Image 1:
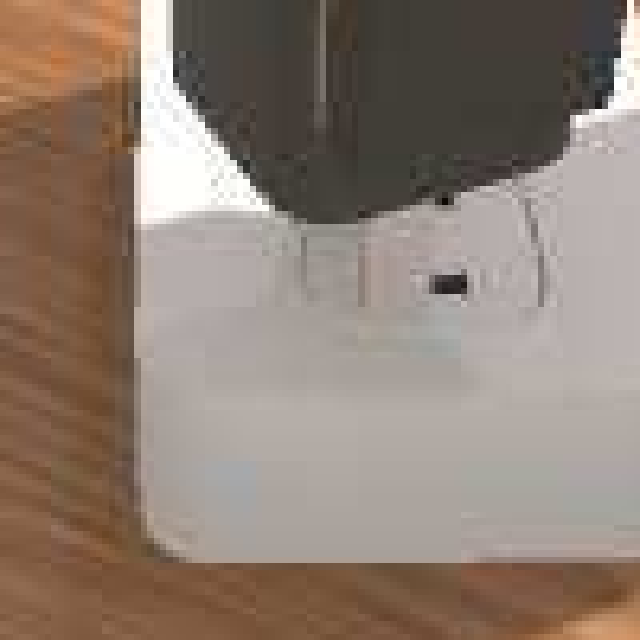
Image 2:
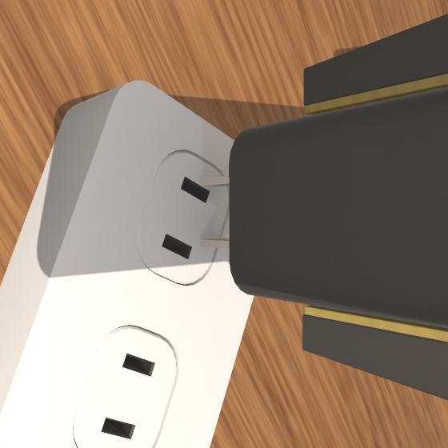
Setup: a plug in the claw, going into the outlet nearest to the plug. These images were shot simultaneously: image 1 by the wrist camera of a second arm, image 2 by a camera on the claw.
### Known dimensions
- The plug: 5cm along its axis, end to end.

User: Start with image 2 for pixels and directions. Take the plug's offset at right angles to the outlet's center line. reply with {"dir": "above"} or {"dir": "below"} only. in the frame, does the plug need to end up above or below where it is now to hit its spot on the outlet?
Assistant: {"dir": "below"}

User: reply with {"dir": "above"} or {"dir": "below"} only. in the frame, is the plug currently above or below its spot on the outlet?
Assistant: {"dir": "above"}

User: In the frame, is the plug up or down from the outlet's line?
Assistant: It's up from the line in the frame.

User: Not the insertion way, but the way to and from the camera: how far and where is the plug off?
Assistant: 6.5 mm too far from the camera

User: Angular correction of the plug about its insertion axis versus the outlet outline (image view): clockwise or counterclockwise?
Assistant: clockwise

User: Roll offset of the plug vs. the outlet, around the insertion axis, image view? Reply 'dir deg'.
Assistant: ccw 23
